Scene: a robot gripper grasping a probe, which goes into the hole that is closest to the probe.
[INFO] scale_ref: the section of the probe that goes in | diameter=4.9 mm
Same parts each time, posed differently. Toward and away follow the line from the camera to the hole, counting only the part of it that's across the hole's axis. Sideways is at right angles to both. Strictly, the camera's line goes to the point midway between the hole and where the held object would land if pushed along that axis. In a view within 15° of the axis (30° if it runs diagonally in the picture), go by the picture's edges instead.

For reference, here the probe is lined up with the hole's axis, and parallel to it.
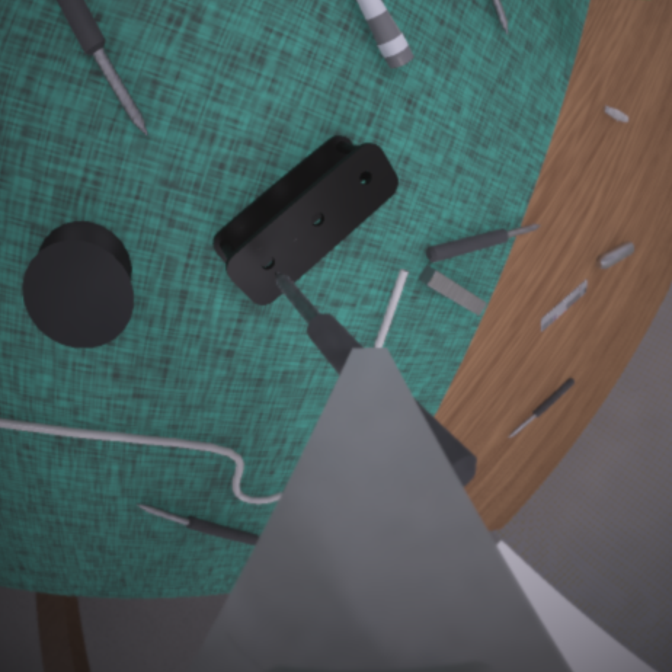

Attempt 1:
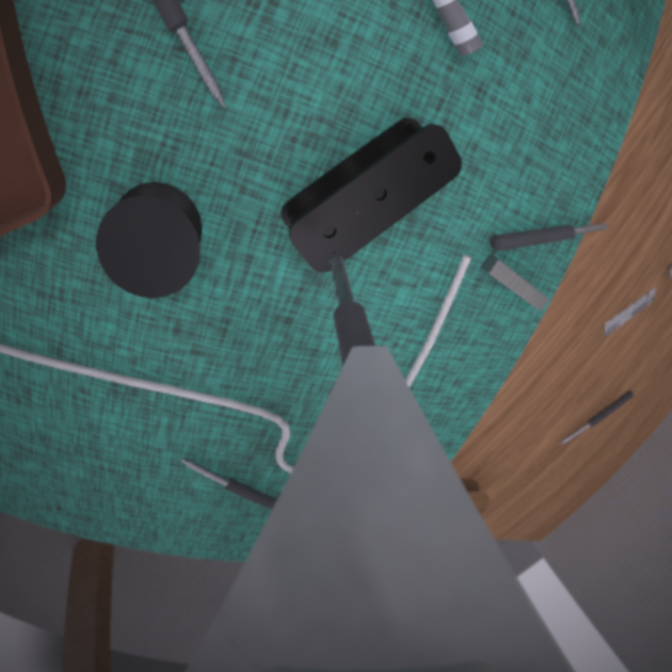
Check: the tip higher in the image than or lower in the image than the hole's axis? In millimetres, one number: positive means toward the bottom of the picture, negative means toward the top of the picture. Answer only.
2.2
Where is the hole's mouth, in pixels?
(329, 231)

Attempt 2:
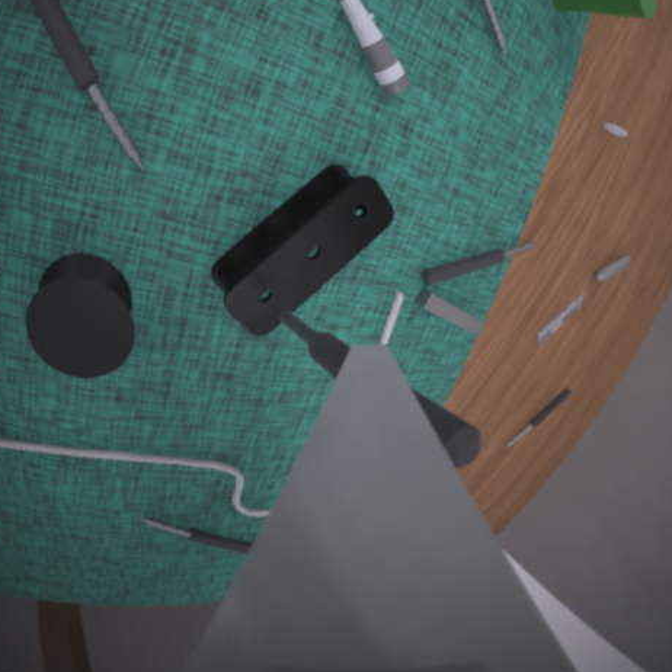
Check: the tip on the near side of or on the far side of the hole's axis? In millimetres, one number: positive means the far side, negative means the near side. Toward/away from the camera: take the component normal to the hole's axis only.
3.0
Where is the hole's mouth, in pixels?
(265, 295)

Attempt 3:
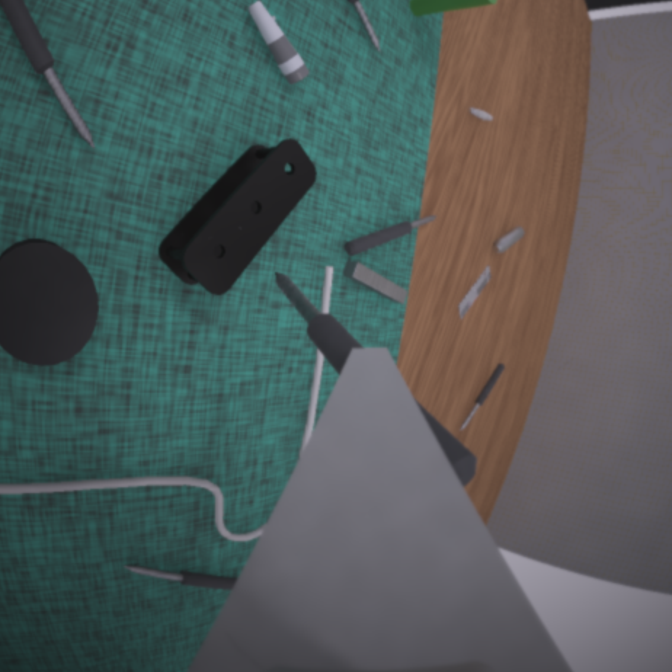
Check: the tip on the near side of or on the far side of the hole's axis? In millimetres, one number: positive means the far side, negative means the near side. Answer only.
7.8
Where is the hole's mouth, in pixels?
(219, 251)

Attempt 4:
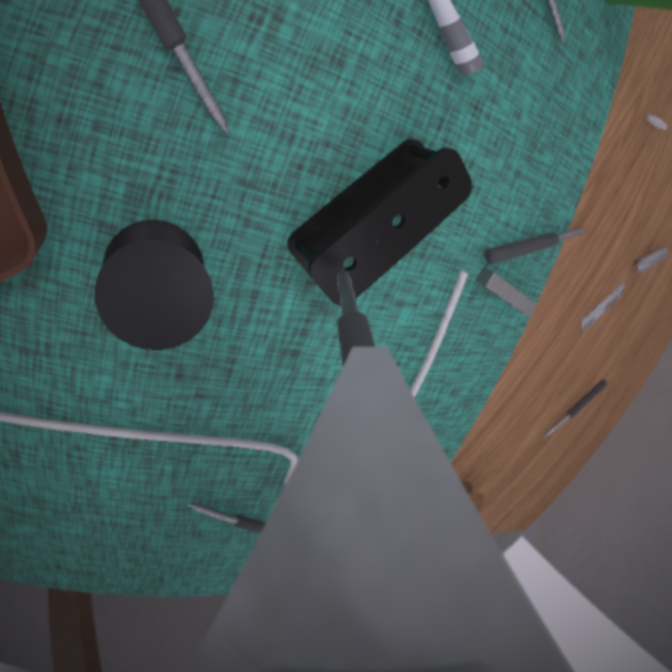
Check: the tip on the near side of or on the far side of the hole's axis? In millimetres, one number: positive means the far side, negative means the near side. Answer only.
-2.7
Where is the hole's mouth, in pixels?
(350, 263)

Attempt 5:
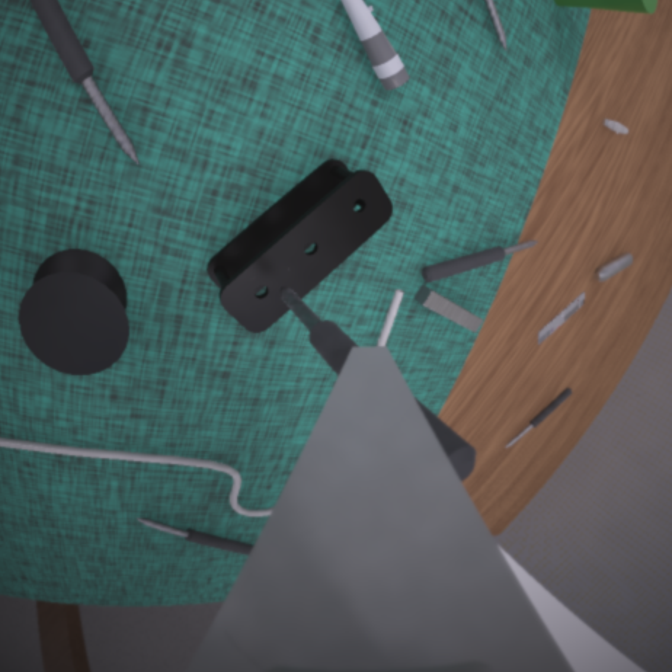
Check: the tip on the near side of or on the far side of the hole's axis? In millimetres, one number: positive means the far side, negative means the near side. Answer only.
-0.9
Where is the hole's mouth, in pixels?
(261, 292)

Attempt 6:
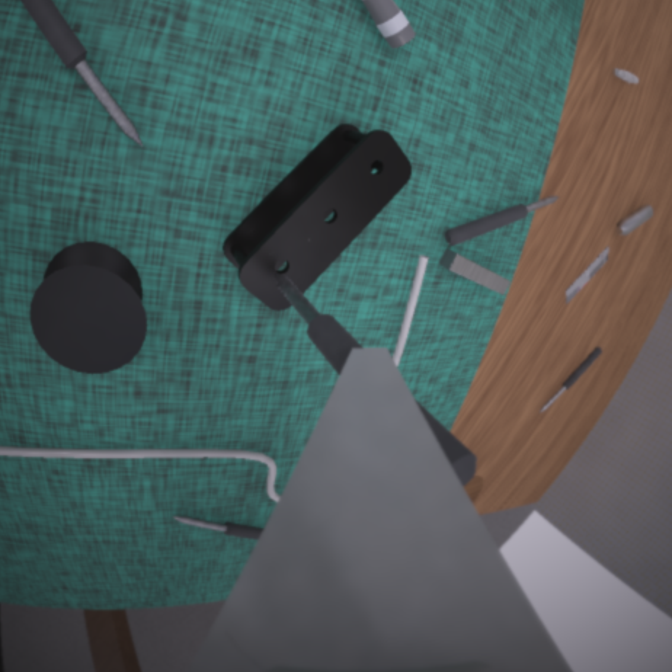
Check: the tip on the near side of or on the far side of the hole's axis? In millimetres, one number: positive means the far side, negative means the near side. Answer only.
0.8
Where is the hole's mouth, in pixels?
(282, 266)

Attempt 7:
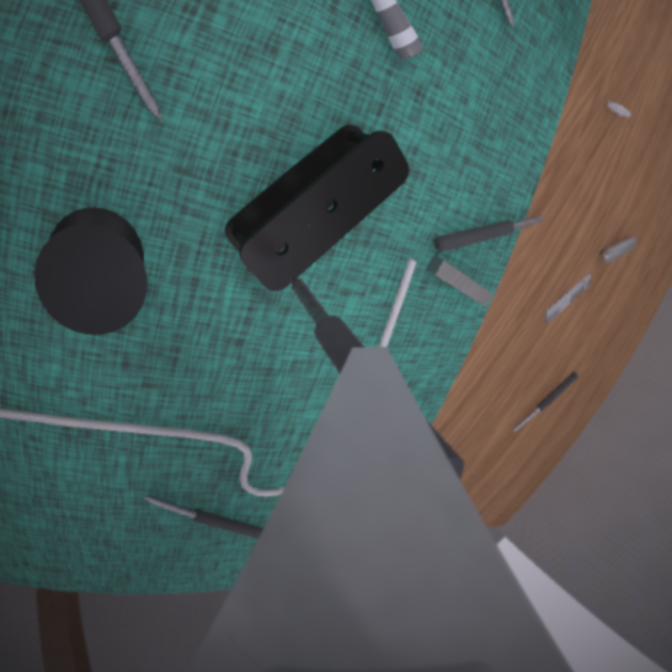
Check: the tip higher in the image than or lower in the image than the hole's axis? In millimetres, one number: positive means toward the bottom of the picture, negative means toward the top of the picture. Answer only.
7.8
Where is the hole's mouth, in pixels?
(281, 248)
